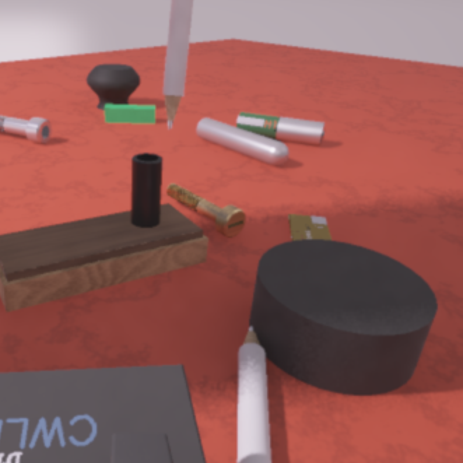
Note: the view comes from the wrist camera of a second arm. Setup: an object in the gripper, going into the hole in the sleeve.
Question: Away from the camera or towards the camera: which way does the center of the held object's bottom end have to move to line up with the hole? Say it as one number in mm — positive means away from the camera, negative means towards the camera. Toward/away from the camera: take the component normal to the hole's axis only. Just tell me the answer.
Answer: +2.8
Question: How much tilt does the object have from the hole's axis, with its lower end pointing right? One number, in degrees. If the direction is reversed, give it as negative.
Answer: -2.9
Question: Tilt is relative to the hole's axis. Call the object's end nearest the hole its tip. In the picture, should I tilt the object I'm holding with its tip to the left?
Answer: No
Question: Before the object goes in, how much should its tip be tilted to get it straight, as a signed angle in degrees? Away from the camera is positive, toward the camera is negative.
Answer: +13.2°
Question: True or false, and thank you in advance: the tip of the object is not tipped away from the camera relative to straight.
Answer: True
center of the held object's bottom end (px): (169, 129)
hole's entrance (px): (147, 157)
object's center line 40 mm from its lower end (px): (180, 23)
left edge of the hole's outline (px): (136, 157)
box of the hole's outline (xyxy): [136, 153, 158, 161]
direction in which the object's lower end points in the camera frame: [-0.08, 0.97, 0.23]
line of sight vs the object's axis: 87.2°
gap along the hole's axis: 13.3 mm
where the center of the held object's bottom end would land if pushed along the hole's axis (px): (168, 160)
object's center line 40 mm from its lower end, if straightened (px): (175, 22)
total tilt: 13.5°
